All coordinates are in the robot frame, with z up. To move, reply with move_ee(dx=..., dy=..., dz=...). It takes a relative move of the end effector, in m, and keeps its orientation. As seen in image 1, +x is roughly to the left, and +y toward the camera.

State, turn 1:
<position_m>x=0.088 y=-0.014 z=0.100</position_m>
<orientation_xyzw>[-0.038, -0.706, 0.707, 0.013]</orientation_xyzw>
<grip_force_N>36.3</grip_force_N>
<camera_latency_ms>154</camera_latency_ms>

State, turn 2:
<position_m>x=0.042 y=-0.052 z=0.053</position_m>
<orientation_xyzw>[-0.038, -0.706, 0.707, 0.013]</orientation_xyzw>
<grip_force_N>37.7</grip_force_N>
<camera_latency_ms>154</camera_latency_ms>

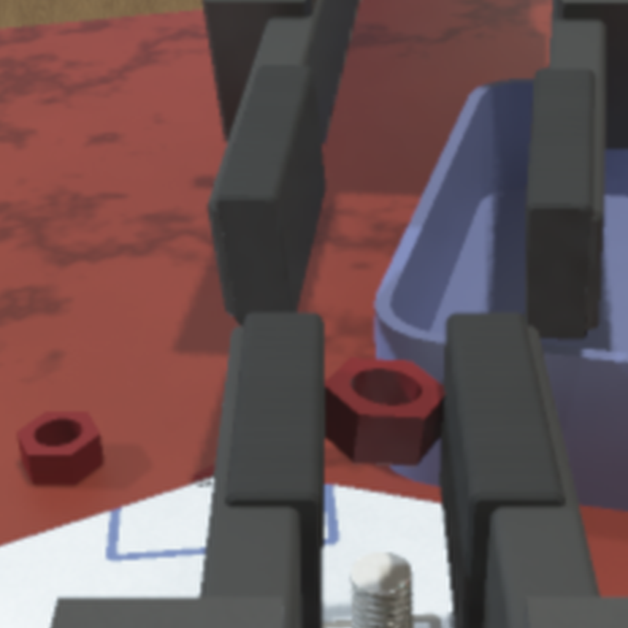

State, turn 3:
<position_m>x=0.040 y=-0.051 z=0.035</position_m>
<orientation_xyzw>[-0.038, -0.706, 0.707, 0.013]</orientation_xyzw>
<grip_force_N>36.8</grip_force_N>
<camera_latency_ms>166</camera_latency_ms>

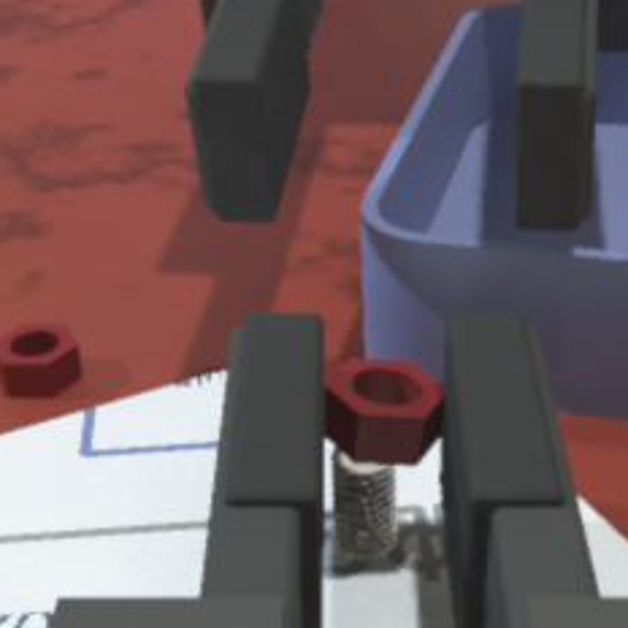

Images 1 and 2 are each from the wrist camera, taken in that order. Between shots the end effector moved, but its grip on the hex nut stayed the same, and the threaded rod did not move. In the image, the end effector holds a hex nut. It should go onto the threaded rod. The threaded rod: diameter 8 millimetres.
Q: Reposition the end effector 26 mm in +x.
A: move_ee(dx=0.026, dy=0.000, dz=0.000)
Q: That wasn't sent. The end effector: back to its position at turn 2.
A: move_ee(dx=0.002, dy=-0.001, dz=0.018)
